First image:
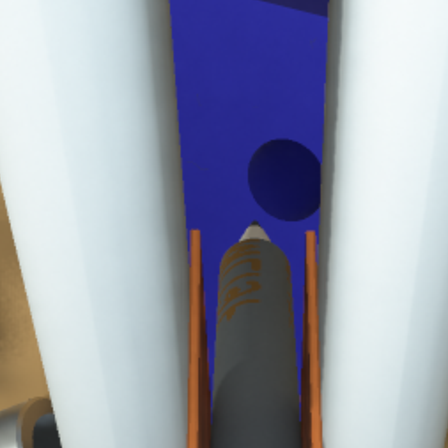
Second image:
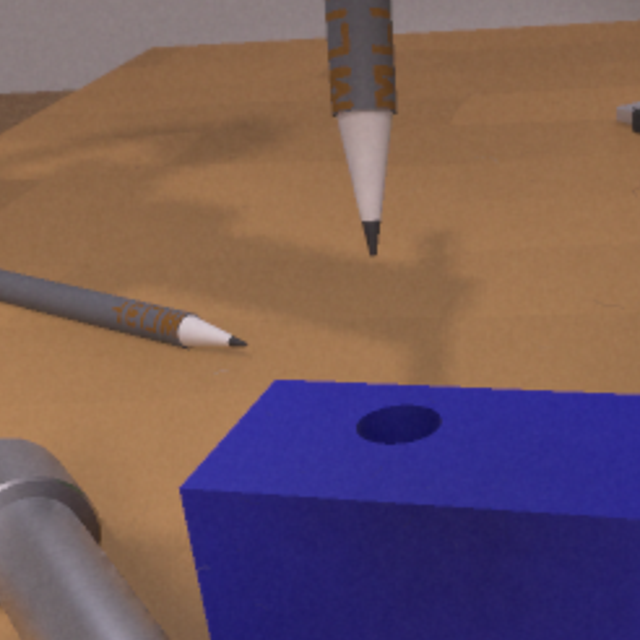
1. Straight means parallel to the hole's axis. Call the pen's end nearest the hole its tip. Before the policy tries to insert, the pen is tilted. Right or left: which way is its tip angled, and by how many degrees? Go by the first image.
Left, 21 degrees
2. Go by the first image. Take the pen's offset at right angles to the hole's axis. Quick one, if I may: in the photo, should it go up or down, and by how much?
Down, 1.5 mm
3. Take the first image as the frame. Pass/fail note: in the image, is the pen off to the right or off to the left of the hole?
Off to the right
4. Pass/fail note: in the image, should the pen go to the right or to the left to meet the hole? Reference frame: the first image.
To the left
